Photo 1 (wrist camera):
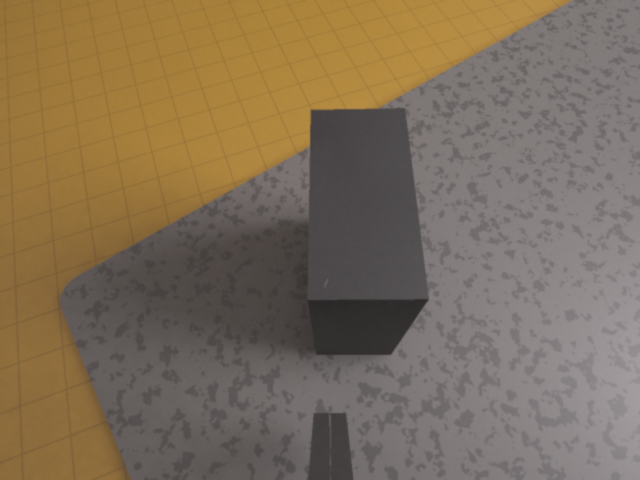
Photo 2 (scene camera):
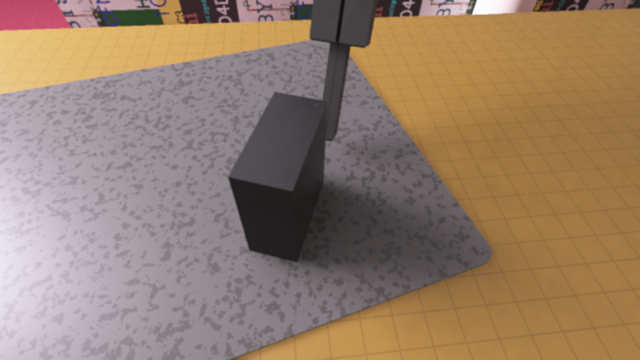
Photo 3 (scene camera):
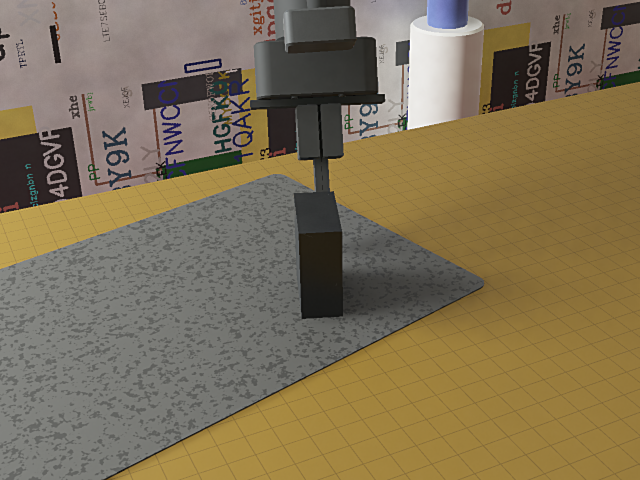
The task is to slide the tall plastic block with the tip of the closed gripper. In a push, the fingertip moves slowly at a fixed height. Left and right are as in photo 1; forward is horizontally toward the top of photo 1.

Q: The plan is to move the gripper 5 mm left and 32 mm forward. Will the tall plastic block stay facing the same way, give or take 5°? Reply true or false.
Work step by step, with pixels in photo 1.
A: The push goes from [330, 437] to [315, 335].
In photo 1, it goes mostly up.
The center of mass is at [355, 246]. Projected to the push's height, it's at [352, 269].
The push's line passes left of the center of mass.
Pushing up, left of the center of mass, turns it clockwise.
Answer: false
